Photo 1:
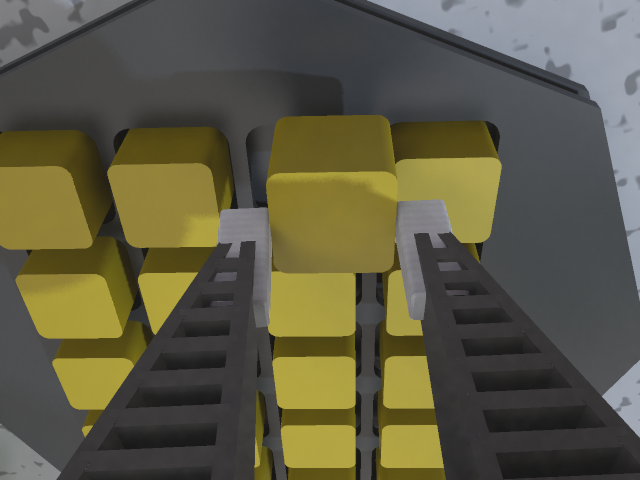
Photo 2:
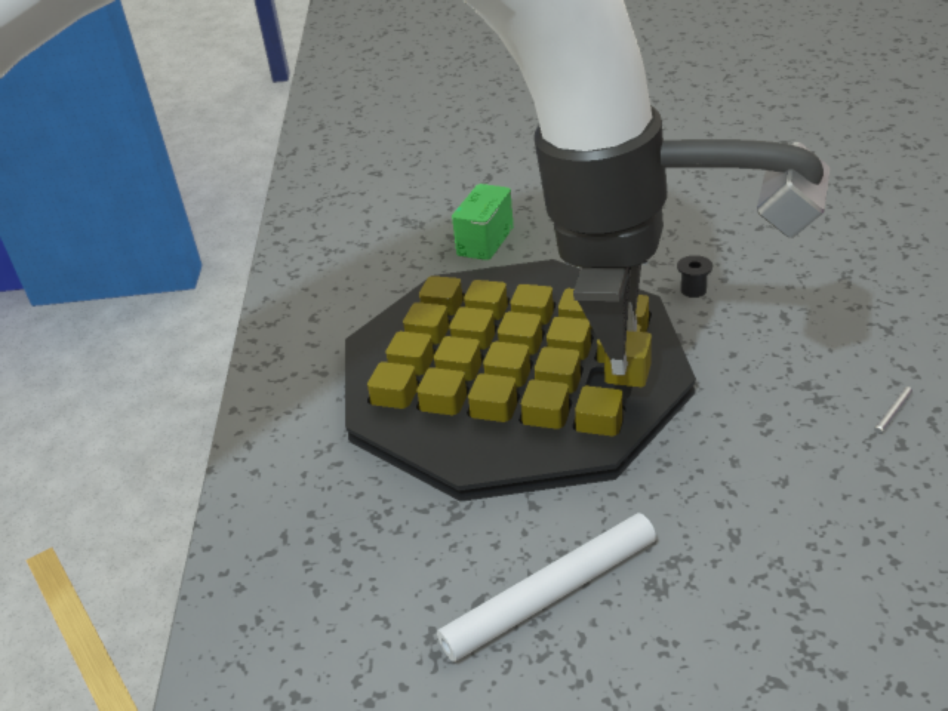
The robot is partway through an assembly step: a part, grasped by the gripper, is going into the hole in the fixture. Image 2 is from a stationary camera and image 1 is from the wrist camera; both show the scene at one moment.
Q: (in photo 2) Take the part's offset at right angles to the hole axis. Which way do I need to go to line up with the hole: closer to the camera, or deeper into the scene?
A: Deeper into the scene.
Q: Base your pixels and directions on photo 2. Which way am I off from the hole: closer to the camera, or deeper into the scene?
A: Closer to the camera.
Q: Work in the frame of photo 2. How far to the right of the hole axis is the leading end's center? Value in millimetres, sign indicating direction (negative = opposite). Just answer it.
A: +11.1
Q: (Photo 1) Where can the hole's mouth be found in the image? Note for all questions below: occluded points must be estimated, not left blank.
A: (306, 175)
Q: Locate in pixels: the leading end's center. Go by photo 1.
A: (333, 165)
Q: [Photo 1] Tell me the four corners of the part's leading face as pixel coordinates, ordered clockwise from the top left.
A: (274, 116), (390, 114), (386, 209), (282, 211)
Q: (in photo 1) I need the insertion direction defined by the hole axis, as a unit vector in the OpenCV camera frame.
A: [0.03, -0.62, 0.78]
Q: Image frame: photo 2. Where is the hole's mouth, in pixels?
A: (609, 382)
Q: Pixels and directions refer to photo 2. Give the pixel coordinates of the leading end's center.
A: (627, 372)
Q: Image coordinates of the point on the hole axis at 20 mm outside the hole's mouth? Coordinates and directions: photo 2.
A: (609, 357)
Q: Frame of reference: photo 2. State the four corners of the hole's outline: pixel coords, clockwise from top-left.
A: (591, 365), (636, 370), (628, 400), (582, 395)
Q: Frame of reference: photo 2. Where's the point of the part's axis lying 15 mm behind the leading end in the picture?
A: (627, 352)
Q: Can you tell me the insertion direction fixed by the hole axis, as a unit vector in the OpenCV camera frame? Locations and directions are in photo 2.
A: [0.09, 0.78, 0.62]
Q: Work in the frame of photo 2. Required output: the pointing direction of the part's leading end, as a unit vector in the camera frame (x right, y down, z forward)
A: [0.09, 0.78, 0.62]
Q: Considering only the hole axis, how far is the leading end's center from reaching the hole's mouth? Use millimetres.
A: 16.1 mm
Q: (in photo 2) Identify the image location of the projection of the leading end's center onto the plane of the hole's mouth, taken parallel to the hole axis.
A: (627, 392)
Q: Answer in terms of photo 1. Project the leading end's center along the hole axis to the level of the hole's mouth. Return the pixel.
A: (333, 130)
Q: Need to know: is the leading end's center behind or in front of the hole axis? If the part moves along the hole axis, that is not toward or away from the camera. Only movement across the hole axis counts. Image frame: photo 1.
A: In front
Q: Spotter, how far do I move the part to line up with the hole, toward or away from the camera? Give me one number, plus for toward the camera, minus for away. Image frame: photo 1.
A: -13.2 mm
